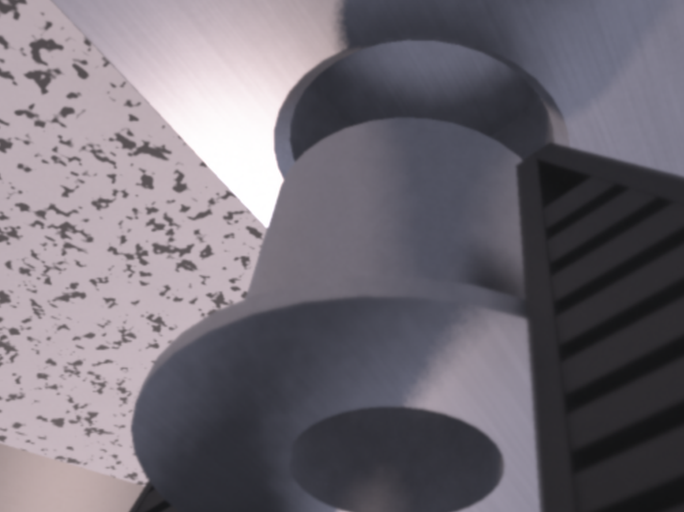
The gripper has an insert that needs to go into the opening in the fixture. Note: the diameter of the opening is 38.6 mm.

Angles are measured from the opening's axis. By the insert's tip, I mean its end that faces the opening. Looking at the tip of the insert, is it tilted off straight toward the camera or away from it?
Away
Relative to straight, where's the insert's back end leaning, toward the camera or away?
It's leaning toward the camera.
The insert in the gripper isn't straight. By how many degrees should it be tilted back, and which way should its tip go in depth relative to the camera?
6°, tip toward the camera
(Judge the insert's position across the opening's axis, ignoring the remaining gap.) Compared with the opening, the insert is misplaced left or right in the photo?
Left
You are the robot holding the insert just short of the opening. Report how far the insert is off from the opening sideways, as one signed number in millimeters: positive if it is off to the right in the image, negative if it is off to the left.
-0.6 mm
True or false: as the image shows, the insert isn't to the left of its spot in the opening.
False
